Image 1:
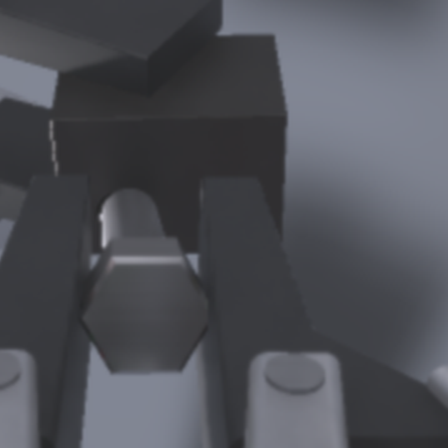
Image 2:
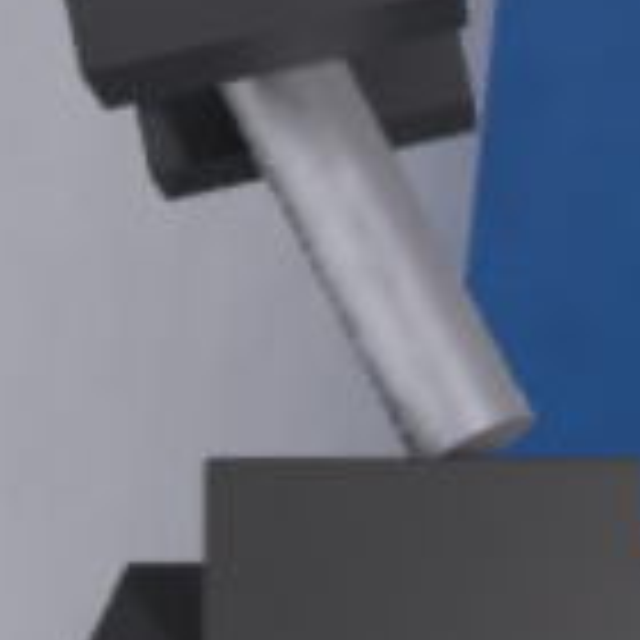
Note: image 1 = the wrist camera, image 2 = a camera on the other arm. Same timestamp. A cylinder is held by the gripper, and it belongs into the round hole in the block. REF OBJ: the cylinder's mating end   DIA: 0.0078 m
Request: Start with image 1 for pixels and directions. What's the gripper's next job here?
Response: Swing the cylinder's rear end 3 degrees to the left and 27 degrees away from the viewer, pivoting on its tip. Move the cylinder 0.07 cm to the left and 0.11 cm away from the viewer. Then slide it straight in.
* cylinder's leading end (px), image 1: [129, 215]
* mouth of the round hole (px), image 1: [124, 213]
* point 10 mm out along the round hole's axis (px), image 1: [121, 259]
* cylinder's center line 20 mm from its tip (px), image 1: [135, 251]
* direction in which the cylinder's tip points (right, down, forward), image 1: [-0.08, -0.14, 0.99]
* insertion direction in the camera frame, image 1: [0.00, -0.57, 0.82]
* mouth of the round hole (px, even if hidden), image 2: [493, 477]
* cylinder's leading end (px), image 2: [476, 448]
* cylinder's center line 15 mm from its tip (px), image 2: [366, 237]
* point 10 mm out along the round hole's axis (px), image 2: [492, 313]
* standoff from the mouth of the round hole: 0.19 cm
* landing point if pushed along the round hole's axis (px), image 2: [476, 478]
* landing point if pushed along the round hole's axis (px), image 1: [129, 207]
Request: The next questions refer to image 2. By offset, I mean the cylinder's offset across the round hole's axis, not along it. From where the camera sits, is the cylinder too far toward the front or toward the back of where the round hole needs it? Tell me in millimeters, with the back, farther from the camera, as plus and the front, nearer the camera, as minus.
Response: +0.8 mm
